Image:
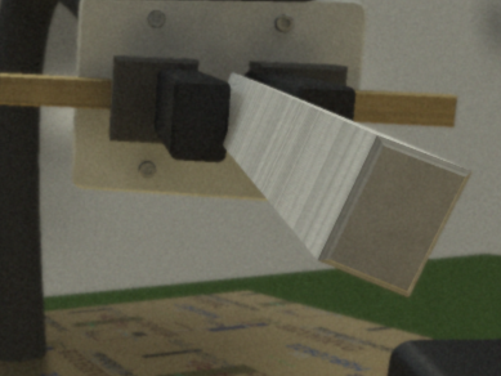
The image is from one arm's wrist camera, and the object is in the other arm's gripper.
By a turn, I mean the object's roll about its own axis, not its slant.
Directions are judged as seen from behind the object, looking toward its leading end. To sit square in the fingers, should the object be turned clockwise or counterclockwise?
Clockwise
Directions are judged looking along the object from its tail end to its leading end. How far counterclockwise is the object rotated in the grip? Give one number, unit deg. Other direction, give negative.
19
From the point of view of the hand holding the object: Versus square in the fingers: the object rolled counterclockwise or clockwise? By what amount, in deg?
19° counterclockwise
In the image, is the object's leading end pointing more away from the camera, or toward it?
Toward
